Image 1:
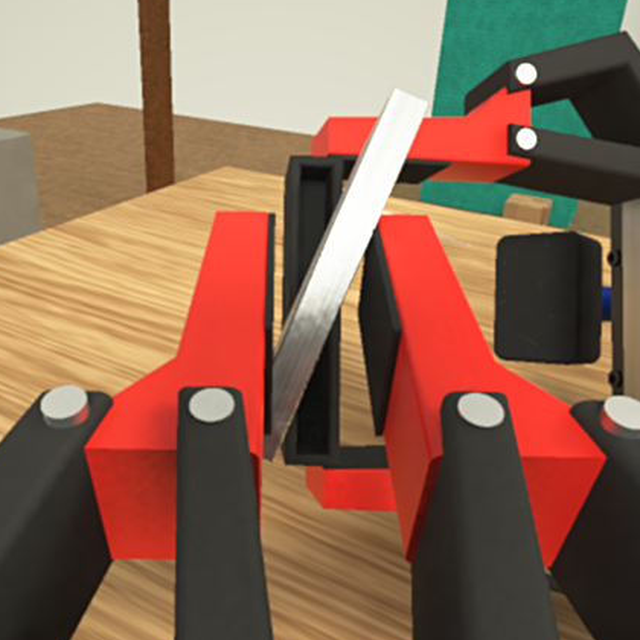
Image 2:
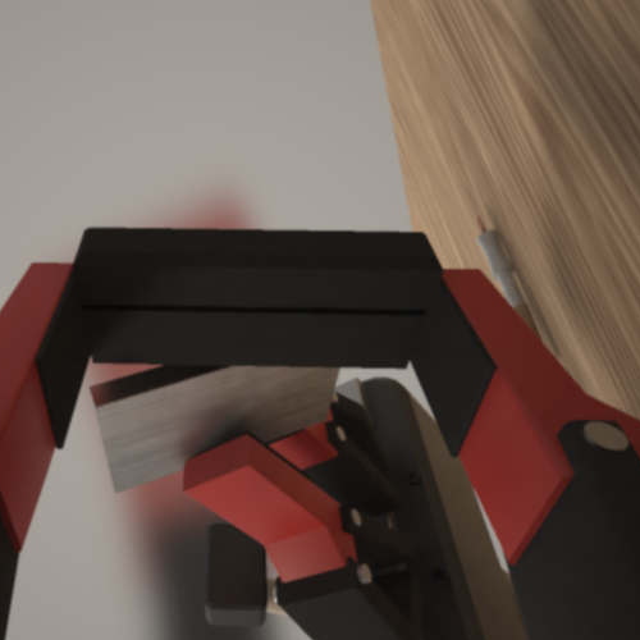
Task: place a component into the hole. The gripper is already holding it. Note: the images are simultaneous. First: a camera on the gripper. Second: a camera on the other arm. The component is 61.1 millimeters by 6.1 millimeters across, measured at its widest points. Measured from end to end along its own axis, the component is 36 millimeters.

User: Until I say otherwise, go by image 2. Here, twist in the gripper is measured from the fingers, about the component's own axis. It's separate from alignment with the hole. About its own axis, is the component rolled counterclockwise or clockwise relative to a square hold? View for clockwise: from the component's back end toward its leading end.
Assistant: Clockwise
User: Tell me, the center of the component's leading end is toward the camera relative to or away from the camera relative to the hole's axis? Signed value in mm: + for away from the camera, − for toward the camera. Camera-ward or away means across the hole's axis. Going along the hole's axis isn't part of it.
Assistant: -0.6
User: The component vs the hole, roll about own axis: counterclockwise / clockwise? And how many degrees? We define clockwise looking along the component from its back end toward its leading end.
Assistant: Clockwise, 23°
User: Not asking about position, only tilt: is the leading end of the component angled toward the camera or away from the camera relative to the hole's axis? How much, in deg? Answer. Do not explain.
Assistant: Toward, 2°
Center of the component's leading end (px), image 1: (317, 285)
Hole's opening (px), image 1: (314, 308)
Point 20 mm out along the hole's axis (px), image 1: (325, 306)
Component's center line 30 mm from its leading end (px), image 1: (330, 275)
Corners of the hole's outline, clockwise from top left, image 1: (300, 165), (332, 166), (328, 455), (295, 455)
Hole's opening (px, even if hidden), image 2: (247, 348)
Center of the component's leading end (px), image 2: (225, 357)
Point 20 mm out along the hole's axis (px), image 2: (243, 405)
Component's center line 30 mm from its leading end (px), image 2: (222, 433)
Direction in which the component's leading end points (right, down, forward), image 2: [0.00, -0.70, -0.71]
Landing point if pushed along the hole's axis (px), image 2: (225, 348)
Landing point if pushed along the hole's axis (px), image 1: (316, 286)
